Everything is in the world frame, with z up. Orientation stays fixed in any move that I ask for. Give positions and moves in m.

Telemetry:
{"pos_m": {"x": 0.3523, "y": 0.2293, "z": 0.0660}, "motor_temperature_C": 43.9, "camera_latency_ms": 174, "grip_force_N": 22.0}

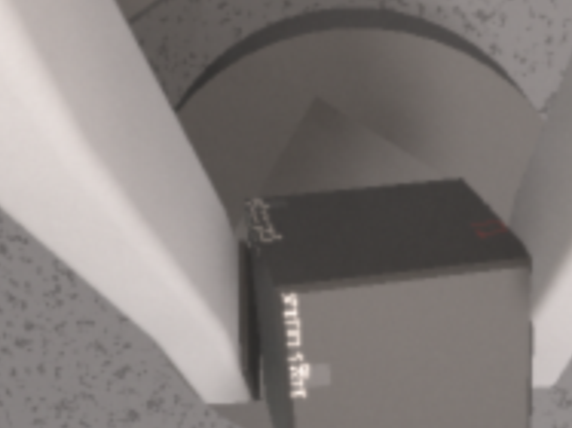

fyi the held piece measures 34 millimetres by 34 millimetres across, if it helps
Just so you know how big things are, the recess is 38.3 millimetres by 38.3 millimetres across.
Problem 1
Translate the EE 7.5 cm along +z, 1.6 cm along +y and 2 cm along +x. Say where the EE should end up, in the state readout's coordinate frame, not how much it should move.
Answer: {"x": 0.3723, "y": 0.2453, "z": 0.1410}
